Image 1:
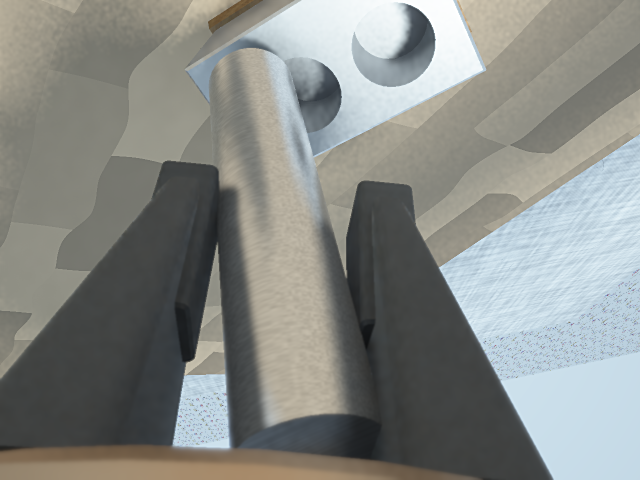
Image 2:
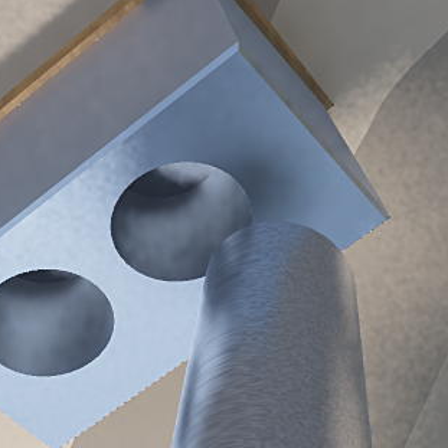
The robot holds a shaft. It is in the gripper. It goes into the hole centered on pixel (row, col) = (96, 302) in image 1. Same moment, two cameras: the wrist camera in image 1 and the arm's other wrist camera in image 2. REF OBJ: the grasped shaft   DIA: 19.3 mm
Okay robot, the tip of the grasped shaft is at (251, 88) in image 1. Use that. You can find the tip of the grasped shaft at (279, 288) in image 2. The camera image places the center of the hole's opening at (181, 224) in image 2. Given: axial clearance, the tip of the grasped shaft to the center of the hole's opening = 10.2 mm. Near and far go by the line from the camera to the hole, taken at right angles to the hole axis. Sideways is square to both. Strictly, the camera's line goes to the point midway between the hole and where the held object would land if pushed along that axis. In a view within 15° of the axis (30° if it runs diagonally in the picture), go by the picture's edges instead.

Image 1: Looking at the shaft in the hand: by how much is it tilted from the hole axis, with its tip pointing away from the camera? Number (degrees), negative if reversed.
-4
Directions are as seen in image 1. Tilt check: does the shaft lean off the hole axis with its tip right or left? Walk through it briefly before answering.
Tip at (251, 88)
50 mm back along its center line: (275, 236)
If it were straight, that would be at (198, 199)
The difference has a component of 85.2 px right
At about 6.19 px/mm, that's 85.2 / 6.19 = 13.8 mm
Its rear end leans asin(13.8 / 50) = 16° that way, so its tip points left
Answer: left
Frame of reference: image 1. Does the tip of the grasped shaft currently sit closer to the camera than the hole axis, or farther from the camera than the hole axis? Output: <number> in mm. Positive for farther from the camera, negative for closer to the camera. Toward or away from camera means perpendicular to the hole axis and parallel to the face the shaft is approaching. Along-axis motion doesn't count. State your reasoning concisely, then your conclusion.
Image 1: tip at (251, 88), hole at (302, 96)
Image 2: tip at (279, 288), hole at (181, 224)
Let g be the gap along the axis, d the offset away from image 1's camera, and s the offset to the right in image 1
s ≈ -12.0 mm
In image 1 it looks 1.3 mm out along the axis: 0.37 g + 0.92 d + 0.1 s = 1.3
In image 2 it looks 10.8 mm out along the axis: 0.57 g - 0.75 d - 0.33 s = 10.8
Solving: g = 10.2 mm, d = -1.4 mm
Answer: -1.4
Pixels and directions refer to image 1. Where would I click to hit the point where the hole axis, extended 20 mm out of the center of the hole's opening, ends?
(293, 129)
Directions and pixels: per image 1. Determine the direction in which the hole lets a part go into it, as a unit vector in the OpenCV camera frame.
[0.07, -0.57, 0.82]
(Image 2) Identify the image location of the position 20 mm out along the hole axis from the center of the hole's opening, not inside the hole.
(203, 320)
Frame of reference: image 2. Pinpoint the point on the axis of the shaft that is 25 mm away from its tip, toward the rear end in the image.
(273, 413)
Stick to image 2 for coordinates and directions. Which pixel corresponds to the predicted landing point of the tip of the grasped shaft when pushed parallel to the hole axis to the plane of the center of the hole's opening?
(262, 242)
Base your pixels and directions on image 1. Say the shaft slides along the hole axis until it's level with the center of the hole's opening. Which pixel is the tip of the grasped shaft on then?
(258, 73)
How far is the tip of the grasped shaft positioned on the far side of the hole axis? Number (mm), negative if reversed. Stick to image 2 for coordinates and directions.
6.8
